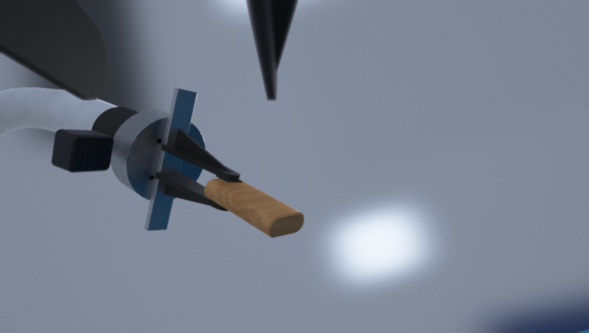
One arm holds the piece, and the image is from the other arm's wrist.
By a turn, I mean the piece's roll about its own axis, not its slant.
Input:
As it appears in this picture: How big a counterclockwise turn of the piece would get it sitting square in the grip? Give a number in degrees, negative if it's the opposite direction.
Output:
-6

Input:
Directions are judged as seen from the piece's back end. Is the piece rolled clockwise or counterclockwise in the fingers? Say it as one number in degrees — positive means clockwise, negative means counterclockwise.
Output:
6
